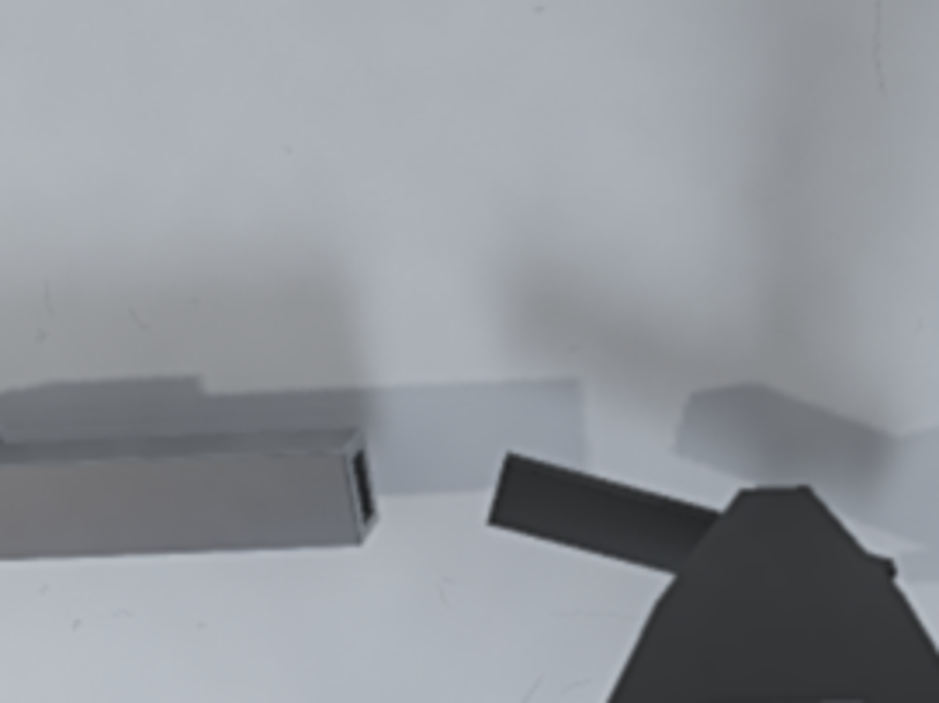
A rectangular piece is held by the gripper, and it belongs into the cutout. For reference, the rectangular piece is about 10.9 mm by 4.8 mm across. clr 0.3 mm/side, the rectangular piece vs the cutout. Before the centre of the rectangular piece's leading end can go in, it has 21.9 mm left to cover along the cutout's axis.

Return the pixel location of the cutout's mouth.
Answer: (363, 486)

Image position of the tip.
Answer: (496, 487)

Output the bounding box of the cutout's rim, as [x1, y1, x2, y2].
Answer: [351, 446, 374, 527]

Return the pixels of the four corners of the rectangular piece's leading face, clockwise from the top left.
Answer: (507, 450), (489, 511), (485, 525), (502, 462)

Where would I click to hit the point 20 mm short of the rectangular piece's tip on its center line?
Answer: (622, 522)

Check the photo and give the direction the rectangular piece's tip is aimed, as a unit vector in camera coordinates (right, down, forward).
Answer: [-0.95, -0.28, -0.14]

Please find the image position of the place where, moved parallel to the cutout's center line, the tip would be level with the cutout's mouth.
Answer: (354, 493)

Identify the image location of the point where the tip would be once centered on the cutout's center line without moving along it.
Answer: (501, 481)

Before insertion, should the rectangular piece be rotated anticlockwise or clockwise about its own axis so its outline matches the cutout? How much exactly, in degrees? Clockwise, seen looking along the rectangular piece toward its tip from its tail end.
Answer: 0°

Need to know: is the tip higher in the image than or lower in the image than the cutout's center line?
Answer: lower

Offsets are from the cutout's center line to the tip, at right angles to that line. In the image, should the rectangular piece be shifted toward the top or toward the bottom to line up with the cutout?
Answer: Toward the top

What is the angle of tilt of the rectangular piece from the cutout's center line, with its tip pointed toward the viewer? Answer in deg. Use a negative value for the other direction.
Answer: 12

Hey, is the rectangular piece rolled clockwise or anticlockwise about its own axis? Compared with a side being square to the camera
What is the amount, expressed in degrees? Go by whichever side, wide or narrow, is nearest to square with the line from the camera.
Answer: anticlockwise, 26°

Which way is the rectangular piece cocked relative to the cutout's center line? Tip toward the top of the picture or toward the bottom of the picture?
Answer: up

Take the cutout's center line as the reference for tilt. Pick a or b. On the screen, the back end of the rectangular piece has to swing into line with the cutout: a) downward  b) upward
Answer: b

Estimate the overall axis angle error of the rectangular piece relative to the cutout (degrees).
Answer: 21°
